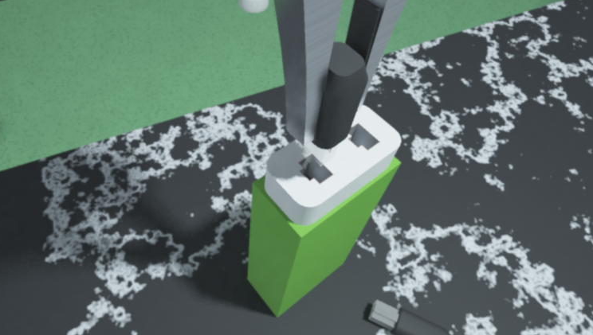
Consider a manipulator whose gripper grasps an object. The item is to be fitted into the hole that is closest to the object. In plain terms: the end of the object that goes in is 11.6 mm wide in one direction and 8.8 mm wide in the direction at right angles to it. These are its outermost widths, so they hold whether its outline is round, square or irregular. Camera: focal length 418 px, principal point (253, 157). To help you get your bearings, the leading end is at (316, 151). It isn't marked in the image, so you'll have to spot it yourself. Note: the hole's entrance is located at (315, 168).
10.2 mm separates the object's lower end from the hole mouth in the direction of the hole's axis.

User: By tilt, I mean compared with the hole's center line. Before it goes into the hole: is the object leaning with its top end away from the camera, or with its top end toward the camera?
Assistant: toward

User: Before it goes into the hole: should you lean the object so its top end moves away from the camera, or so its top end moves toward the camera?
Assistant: away

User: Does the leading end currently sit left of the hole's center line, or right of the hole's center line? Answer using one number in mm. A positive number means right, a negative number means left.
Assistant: -1

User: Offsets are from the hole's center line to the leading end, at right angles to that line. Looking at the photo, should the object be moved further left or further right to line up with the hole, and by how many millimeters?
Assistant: Further right, 1 mm

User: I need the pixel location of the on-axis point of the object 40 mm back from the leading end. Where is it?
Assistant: (335, 79)

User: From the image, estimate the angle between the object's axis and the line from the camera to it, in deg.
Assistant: 32 deg

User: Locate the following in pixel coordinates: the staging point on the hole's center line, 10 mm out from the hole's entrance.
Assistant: (319, 153)

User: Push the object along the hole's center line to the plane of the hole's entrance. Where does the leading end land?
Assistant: (312, 166)
